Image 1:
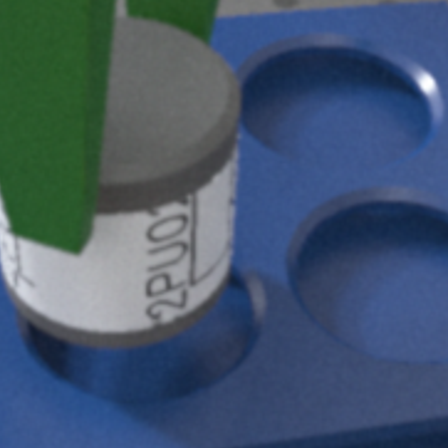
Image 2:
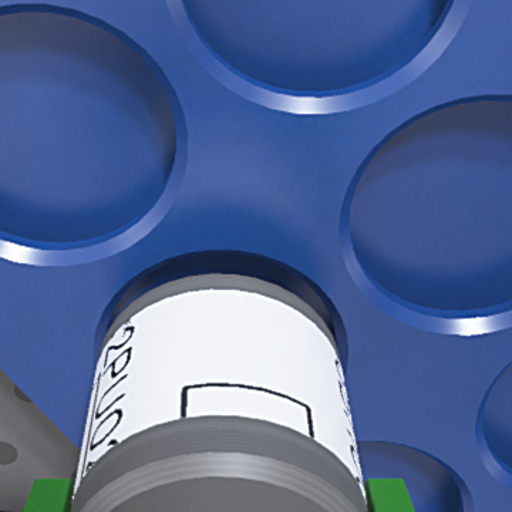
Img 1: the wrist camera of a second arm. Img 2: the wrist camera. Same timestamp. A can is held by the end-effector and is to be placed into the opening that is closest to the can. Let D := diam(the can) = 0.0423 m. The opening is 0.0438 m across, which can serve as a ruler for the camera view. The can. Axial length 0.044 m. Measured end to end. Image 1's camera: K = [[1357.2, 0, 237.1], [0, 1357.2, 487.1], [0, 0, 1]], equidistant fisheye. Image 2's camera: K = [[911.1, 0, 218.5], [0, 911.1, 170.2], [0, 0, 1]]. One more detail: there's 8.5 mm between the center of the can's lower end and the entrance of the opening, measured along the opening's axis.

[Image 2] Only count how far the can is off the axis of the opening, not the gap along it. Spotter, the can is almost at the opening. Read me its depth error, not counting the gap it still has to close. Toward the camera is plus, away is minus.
+5 mm
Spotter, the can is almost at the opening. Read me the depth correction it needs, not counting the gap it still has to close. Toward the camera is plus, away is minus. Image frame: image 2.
-5 mm
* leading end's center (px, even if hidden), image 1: (116, 267)
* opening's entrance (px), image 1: (140, 303)
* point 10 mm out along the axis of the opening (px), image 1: (140, 268)
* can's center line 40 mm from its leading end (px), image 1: (112, 105)
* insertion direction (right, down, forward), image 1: [-0.05, 0.55, 0.83]
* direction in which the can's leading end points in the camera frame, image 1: [-0.05, 0.55, 0.83]
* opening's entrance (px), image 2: (220, 358)
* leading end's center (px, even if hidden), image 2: (219, 368)
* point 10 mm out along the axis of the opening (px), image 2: (220, 394)
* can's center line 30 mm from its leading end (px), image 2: (219, 500)
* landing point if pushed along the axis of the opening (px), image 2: (219, 338)
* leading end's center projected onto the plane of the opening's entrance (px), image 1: (117, 297)
